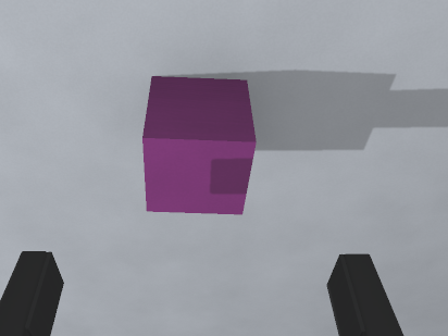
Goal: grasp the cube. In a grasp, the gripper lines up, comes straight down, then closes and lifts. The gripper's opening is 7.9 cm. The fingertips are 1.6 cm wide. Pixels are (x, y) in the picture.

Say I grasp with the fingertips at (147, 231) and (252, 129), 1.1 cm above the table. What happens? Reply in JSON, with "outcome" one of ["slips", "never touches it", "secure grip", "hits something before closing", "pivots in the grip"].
{"outcome": "hits something before closing"}
